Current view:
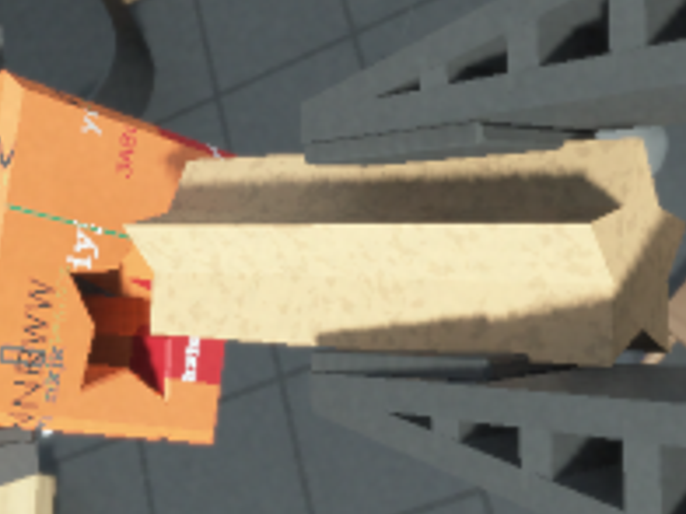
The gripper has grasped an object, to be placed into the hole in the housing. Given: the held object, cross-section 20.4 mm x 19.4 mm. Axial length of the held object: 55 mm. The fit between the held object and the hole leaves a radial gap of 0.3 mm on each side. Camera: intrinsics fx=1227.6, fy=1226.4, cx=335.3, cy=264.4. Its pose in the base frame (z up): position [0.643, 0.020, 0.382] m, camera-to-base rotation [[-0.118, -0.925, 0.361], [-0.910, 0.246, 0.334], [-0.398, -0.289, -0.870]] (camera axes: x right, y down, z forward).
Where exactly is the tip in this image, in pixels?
[189, 254]
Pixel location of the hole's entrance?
[136, 316]
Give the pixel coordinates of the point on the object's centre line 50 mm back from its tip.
[589, 260]
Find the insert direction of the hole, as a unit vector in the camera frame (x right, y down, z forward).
[-0.79, -0.02, 0.61]
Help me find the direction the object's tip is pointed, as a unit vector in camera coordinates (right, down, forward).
[-0.79, -0.02, 0.61]
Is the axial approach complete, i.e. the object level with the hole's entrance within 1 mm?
no
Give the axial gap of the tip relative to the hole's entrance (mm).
9.1 mm
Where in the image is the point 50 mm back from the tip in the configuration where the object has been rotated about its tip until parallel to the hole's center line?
[589, 259]
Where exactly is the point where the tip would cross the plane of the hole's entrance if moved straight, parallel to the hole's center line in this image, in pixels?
[133, 253]
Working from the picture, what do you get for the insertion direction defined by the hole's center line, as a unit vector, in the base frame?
[0.33, 0.92, -0.21]
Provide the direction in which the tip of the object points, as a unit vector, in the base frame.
[0.33, 0.92, -0.21]
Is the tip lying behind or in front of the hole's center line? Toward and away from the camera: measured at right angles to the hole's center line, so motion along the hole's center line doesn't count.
in front
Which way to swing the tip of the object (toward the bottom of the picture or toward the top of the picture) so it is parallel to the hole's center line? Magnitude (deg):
0°
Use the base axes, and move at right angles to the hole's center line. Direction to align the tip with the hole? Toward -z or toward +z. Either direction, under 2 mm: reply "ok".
-z
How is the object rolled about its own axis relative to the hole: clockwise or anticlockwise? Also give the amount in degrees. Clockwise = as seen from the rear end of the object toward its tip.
anticlockwise, 12°
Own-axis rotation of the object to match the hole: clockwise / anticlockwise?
clockwise
